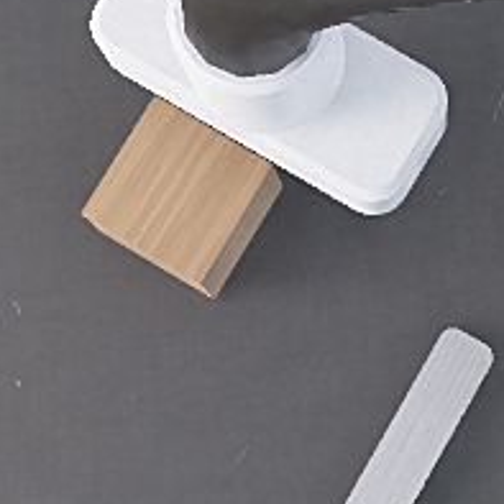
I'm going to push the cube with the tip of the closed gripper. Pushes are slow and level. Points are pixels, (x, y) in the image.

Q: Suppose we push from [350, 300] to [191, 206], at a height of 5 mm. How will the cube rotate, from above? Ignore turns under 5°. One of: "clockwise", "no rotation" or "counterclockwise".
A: no rotation

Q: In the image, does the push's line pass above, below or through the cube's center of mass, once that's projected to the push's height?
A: Through it

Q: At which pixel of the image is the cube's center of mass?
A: [185, 199]

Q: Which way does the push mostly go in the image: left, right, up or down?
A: left
